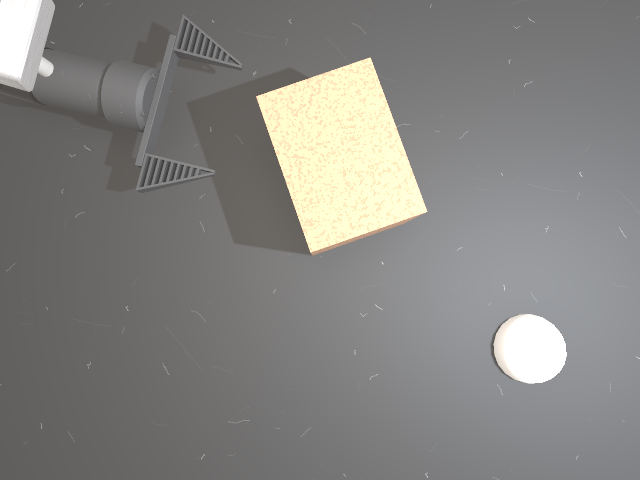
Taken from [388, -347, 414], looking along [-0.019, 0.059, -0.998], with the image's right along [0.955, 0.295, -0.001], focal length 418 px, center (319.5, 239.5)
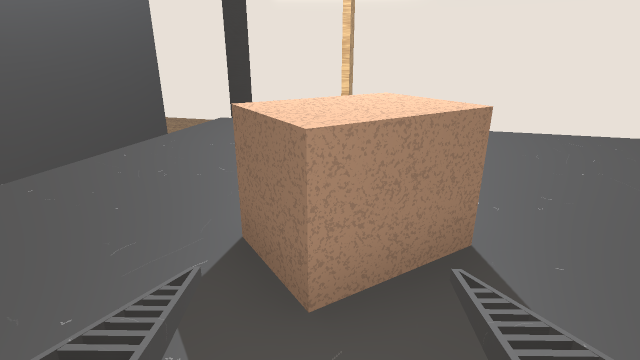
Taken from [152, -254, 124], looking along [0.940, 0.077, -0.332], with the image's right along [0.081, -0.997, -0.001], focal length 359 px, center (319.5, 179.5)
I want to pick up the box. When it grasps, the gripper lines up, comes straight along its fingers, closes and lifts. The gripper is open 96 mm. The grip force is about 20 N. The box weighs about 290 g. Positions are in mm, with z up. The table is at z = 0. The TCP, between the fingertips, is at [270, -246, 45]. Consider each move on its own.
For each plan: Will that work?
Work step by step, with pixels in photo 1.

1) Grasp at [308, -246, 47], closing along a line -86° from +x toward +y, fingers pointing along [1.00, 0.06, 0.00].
Open fingertips: [254, 182] and [280, 79]
Their height above the table: 47 mm
Way in: clear.
The fingers overlap it by 6 mm from their tips.
They meet a corner or a slope.
That's too steep for friction to hold.
Answer: No.

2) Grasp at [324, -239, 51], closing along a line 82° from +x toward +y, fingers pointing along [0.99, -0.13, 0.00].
Open fingertips: [263, 176] and [309, 79]
Their height above the table: 51 mm
Way in: clear.
The fingers overlap it by 23 mm from their tips.
They meet a corner or a slope.
That's too steep for friction to hold.
Answer: No.
